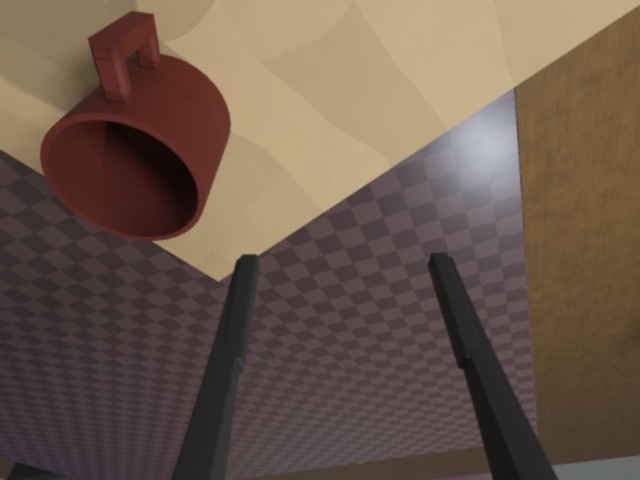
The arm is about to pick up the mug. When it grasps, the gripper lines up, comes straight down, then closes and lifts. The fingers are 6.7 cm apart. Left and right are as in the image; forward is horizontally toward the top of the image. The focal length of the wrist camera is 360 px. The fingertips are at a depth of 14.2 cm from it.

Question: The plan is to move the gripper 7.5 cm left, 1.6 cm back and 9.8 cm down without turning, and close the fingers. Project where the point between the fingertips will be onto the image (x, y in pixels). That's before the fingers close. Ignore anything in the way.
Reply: [213, 162]

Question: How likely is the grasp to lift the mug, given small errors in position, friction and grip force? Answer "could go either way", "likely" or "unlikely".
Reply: likely

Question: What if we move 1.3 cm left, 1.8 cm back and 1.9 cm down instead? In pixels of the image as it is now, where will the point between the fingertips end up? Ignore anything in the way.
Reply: [312, 257]

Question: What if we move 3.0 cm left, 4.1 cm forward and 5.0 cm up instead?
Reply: [227, 299]

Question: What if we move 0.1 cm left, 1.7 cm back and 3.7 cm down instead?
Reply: [335, 229]

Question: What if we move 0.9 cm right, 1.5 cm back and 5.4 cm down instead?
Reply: [354, 204]

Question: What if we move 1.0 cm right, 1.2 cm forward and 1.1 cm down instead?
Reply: [368, 217]

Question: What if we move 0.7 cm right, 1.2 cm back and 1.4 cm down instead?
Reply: [356, 254]

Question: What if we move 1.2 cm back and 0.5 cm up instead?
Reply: [343, 288]
